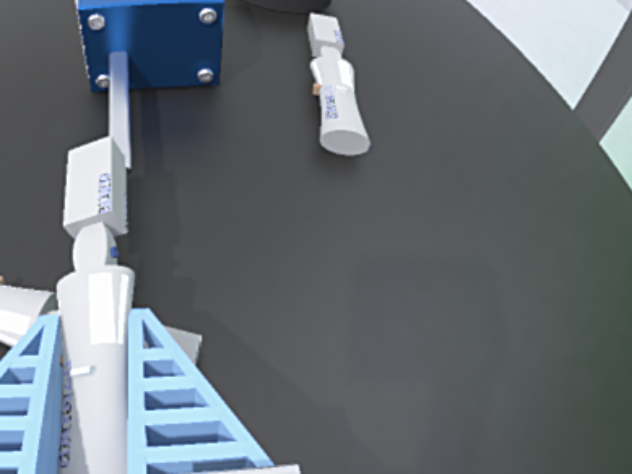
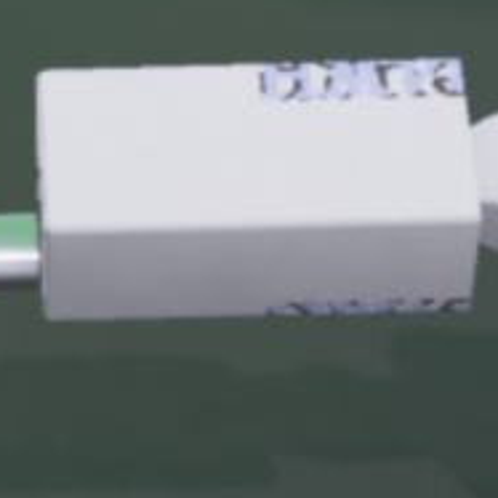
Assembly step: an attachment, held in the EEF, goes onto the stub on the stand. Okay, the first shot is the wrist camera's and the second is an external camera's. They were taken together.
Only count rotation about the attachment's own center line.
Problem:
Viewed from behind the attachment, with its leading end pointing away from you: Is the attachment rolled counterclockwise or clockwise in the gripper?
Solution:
counterclockwise
